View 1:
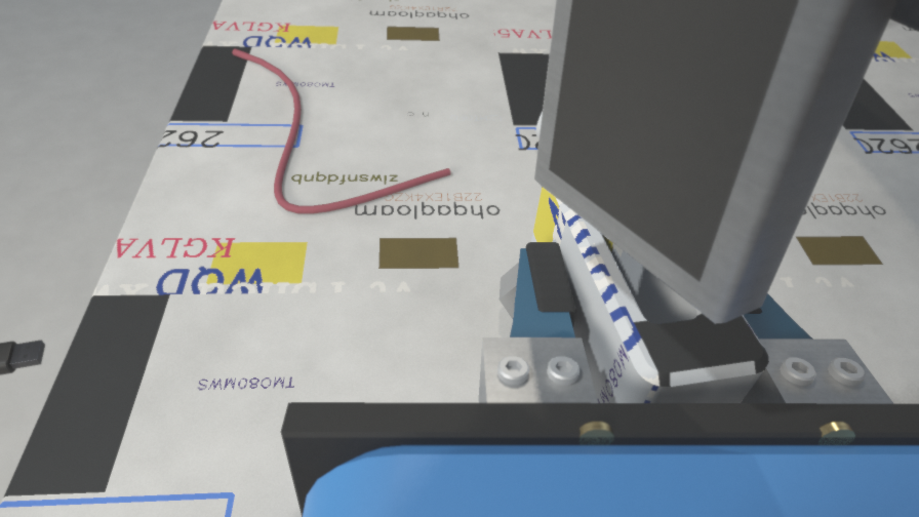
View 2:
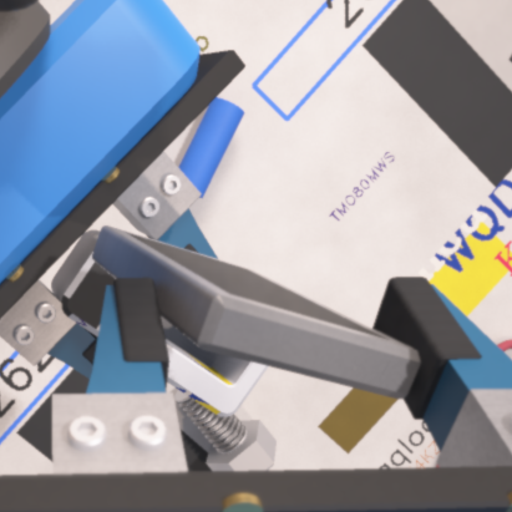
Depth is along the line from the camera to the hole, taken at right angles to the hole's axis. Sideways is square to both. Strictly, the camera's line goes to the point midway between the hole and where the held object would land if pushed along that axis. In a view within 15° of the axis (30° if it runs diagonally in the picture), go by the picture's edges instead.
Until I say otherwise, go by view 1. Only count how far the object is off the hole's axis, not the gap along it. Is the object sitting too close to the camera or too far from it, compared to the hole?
Too close
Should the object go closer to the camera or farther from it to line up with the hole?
Farther
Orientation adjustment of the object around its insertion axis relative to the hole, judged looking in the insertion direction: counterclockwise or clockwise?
clockwise
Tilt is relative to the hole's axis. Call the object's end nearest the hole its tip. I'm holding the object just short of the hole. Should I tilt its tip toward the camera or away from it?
Away from the camera.
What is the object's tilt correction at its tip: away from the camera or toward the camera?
The tip needs 8° away from the camera.
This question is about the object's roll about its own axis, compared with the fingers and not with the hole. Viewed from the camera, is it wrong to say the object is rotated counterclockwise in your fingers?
Yes
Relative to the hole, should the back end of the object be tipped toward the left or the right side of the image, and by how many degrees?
Toward the right side, 5 degrees
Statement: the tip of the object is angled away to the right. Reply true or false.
true
